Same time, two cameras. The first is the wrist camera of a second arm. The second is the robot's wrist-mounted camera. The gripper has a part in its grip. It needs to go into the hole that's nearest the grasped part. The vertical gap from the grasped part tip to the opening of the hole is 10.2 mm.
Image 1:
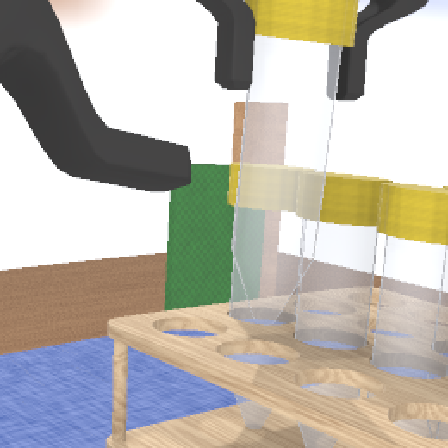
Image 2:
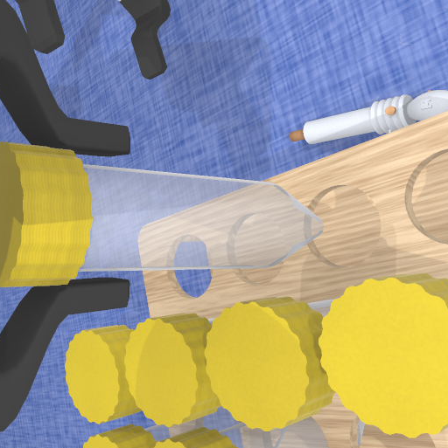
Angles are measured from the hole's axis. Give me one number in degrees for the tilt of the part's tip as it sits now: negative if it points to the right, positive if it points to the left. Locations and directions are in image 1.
+3°

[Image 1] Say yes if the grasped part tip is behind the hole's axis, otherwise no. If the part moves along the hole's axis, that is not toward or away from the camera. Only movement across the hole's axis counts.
No

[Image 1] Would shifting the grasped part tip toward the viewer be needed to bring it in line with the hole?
No

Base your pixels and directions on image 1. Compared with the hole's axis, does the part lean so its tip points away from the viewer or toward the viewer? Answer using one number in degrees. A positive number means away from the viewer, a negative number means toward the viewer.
8

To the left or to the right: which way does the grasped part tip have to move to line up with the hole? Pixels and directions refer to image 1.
Left

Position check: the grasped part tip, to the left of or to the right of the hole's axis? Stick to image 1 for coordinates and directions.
Right

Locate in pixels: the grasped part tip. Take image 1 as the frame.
[264, 321]

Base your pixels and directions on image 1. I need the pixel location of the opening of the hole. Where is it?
[257, 351]

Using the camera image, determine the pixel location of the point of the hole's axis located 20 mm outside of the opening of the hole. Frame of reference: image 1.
[262, 288]

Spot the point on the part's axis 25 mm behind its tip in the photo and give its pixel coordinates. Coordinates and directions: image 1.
[273, 242]

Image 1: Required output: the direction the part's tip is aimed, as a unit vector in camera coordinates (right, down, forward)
[-0.08, 0.87, 0.49]

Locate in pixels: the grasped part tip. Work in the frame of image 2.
[315, 227]

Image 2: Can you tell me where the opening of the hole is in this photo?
[339, 226]

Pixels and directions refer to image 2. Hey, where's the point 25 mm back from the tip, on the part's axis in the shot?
[255, 224]

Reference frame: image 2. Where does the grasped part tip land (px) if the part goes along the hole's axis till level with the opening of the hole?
[333, 226]

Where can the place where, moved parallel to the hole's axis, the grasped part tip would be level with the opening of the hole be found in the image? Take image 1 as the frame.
[261, 353]
